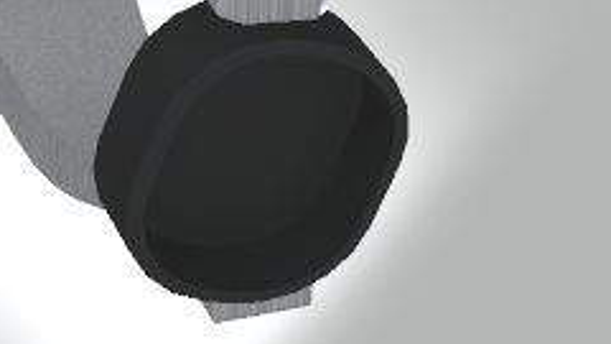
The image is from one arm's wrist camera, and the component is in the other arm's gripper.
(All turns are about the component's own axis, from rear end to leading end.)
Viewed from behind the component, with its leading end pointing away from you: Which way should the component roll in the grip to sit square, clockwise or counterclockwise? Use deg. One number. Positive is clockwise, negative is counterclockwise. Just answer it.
+19.9

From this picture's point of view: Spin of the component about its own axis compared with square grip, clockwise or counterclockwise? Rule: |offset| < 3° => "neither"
Clockwise
